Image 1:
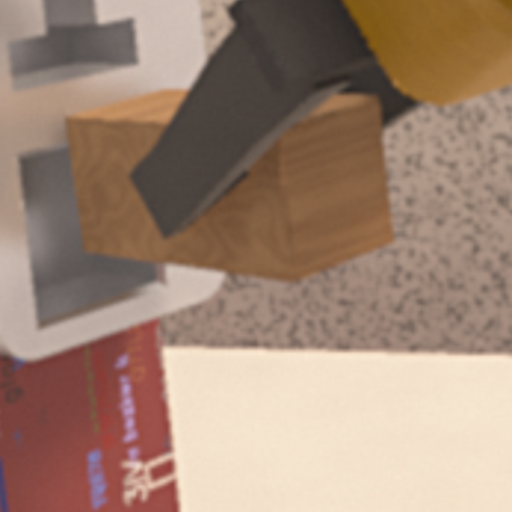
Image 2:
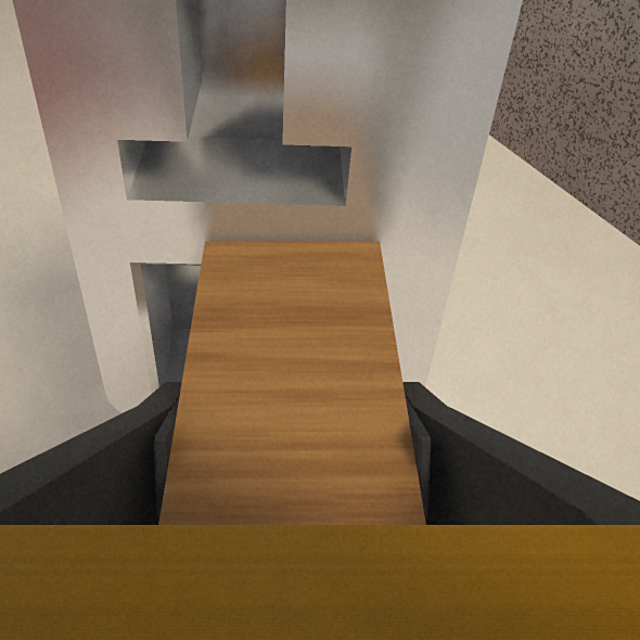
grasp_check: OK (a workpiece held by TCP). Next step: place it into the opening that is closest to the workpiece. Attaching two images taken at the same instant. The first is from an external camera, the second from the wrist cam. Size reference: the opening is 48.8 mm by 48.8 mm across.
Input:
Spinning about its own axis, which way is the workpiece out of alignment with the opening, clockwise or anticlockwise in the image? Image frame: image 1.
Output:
It's out anticlockwise.

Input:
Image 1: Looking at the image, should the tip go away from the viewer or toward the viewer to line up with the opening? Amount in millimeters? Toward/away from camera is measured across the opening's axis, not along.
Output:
9.0 mm toward
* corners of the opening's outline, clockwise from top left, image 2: (139, 269), (337, 274), (324, 403), (159, 399)
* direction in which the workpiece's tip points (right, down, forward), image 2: [0.00, -0.68, 0.73]
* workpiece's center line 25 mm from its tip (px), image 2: (292, 376)
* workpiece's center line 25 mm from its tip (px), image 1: (180, 173)
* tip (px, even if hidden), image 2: (292, 305)
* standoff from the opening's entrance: 0.2 mm
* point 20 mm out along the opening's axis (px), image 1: (139, 229)
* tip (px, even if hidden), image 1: (123, 168)

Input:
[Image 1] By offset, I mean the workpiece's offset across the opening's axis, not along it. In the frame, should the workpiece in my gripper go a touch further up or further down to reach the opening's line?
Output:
down

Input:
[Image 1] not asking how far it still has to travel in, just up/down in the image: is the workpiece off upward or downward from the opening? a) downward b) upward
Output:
b
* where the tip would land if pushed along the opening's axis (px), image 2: (292, 304)
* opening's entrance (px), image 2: (240, 342)
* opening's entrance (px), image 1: (94, 223)
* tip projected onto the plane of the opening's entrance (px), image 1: (123, 168)
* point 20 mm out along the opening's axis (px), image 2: (235, 398)

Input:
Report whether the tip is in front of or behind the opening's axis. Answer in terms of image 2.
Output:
in front
